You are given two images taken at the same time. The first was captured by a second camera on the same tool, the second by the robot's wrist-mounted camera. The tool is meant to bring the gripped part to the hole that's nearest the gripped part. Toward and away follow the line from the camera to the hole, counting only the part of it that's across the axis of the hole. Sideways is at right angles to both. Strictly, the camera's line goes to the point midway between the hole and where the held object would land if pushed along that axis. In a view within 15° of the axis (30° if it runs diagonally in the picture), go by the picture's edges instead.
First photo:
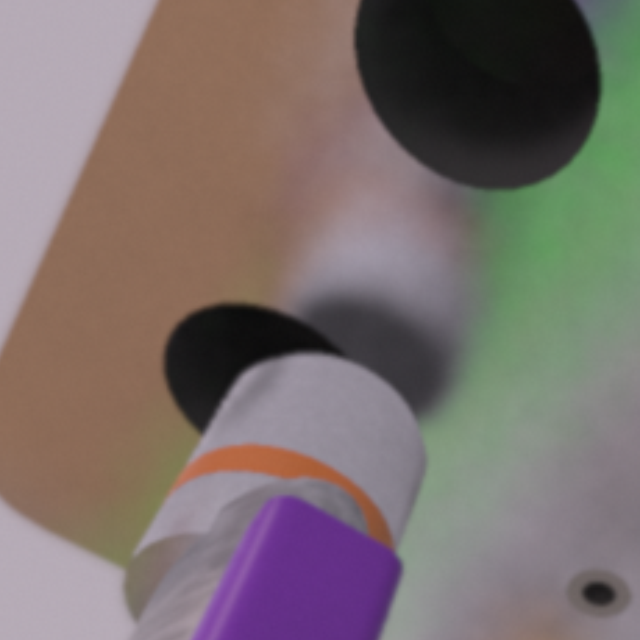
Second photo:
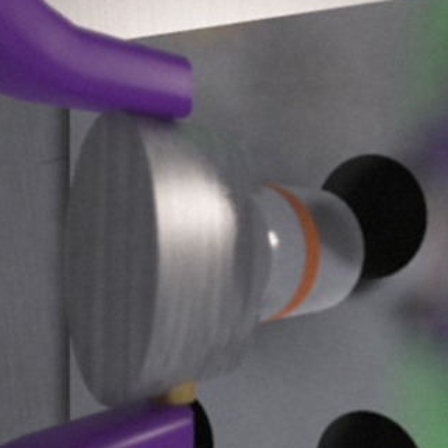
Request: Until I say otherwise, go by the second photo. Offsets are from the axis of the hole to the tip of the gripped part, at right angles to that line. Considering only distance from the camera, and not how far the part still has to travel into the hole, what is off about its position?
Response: It is too far from the camera
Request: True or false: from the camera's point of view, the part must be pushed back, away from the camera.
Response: False
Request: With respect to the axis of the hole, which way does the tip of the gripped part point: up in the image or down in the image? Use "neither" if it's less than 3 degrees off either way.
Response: neither
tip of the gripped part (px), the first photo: [334, 428]
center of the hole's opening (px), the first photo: [267, 392]
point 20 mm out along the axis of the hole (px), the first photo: [200, 512]
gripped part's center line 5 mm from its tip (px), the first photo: [320, 458]
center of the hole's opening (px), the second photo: [369, 216]
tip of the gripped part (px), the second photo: [316, 249]
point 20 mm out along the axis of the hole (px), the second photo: [307, 217]
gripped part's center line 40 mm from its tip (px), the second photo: [142, 255]
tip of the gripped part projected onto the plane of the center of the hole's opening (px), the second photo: [333, 248]
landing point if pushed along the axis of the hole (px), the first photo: [349, 396]
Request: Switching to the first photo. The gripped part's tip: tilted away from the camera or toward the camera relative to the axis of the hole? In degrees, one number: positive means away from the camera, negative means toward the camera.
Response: -1
